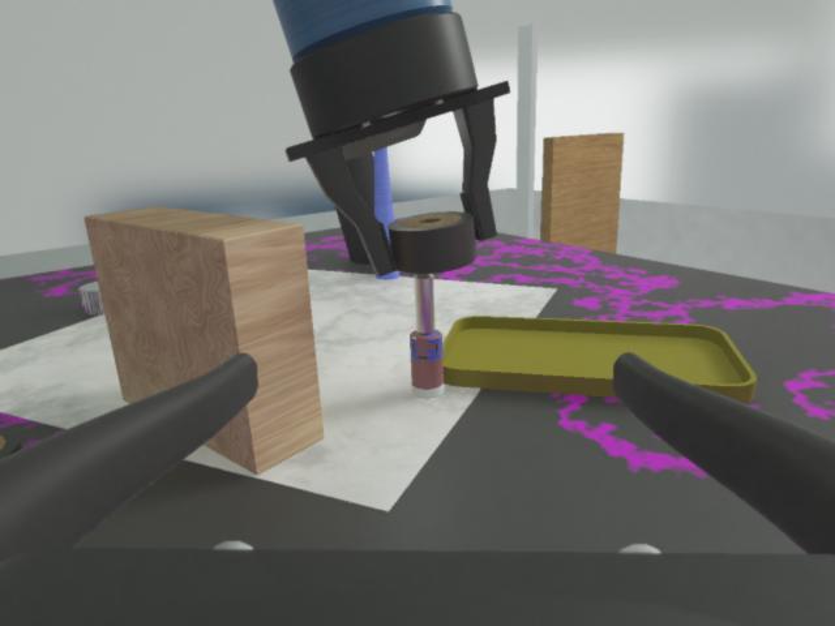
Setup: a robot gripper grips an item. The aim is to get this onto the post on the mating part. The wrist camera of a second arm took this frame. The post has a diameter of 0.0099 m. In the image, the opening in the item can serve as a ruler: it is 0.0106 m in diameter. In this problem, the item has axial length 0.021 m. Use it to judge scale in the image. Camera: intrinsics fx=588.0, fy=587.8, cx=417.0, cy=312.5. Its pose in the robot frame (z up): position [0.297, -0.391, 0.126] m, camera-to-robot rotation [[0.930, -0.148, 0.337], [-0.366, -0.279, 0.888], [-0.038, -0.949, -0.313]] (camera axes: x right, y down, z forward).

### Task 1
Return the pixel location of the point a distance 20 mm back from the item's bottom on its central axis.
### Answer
(430, 221)
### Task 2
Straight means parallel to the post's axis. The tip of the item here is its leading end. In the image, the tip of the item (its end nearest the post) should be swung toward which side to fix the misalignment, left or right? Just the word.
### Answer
left
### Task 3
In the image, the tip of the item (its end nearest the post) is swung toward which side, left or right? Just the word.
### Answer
right
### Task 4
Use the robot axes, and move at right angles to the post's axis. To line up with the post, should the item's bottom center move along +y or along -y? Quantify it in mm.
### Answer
+y, 5 mm
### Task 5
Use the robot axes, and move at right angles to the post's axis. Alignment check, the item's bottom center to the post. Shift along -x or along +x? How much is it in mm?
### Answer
-x, 4 mm
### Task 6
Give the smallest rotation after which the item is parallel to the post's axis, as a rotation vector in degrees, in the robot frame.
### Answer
[0, 5, 0]
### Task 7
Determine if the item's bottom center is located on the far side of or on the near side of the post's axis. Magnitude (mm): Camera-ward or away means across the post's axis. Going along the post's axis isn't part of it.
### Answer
Can't tell exactly from this view: somewhere between 13 mm to the near side and 1 mm to the near side. A closer look or another angle would help.
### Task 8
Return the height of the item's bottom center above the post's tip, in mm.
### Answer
6 mm
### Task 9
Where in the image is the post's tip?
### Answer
(423, 272)
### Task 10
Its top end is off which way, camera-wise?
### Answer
Toward the camera.
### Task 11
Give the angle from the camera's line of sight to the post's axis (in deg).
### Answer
76°
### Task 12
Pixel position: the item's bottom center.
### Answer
(435, 262)
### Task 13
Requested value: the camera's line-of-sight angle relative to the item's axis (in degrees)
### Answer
75°
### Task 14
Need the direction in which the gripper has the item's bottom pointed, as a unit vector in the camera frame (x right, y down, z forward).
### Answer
[0.12, 0.93, 0.34]
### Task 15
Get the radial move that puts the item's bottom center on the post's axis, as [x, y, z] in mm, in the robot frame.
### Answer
[-4.1, 5.3, 0.0]
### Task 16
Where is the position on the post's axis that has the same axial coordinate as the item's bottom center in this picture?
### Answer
(423, 260)
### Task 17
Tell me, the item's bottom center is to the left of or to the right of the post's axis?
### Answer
right
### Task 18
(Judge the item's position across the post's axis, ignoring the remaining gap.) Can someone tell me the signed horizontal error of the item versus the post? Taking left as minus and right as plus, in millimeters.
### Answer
+6 mm
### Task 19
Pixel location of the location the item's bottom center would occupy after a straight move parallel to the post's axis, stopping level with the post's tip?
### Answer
(435, 273)
